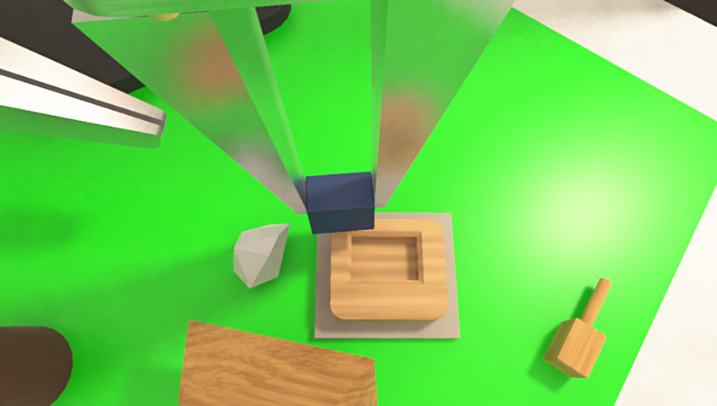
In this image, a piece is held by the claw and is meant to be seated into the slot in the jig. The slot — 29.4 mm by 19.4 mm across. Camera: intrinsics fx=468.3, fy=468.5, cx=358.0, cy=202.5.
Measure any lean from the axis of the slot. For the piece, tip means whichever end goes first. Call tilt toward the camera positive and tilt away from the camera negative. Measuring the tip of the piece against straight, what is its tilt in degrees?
+7.1°
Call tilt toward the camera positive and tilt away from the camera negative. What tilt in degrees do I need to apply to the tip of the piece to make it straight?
-7.1°
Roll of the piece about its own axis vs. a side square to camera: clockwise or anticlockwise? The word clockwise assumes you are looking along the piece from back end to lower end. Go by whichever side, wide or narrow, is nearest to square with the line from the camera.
Clockwise
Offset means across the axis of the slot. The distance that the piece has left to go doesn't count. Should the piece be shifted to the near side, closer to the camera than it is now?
Yes
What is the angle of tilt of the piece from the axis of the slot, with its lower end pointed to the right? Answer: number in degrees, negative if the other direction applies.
4.8
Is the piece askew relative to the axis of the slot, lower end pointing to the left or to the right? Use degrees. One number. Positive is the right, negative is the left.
4.8
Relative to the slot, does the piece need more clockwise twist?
Yes.
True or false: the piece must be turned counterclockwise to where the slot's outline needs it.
False
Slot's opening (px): (384, 257)
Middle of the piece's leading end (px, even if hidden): (342, 215)
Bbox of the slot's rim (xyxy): [351, 235, 419, 279]
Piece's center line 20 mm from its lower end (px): (339, 192)
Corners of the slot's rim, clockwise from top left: (351, 235), (417, 235), (419, 279), (351, 279)
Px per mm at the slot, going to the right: 2.3
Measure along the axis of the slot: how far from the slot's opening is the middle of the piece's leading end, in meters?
Unclear from nearly end-on: probably 0.0000 to 0.0220 m. A side view would settle it.
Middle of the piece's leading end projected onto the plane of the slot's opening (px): (342, 223)
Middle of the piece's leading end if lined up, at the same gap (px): (387, 250)
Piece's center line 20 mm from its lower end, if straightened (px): (342, 198)
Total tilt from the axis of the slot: 8.6 degrees
